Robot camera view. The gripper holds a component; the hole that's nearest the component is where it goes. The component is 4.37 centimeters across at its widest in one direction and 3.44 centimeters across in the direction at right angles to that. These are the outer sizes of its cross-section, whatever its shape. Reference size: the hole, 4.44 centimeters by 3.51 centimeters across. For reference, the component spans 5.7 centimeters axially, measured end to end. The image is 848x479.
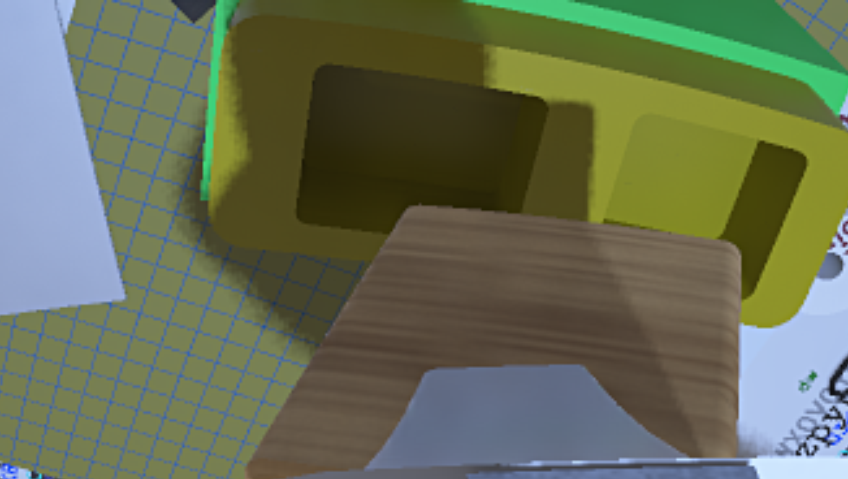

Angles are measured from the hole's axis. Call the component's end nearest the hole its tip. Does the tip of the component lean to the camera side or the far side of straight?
It leans to the far side, by 5.6°.
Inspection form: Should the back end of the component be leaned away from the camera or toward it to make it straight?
The back end should be leaned 5.6° away from the camera.
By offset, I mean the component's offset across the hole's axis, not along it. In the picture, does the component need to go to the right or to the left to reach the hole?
It needs to go to the left.
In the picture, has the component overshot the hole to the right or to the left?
It has overshot to the right.
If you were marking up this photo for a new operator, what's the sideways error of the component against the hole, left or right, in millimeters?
Right, 18.5 mm
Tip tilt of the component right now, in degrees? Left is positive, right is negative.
-15.7°
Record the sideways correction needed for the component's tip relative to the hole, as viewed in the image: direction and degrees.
Left, 15.7°
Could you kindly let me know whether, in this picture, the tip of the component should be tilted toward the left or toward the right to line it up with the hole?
The tip should be tilted toward the left.
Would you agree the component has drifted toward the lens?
Yes
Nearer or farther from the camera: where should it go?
farther
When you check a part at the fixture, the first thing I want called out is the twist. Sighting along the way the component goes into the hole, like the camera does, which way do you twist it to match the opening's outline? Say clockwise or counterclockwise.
clockwise
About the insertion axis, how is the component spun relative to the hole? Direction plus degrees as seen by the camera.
CCW 12.3°
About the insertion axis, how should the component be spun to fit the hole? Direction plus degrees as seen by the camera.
CW 12.3°
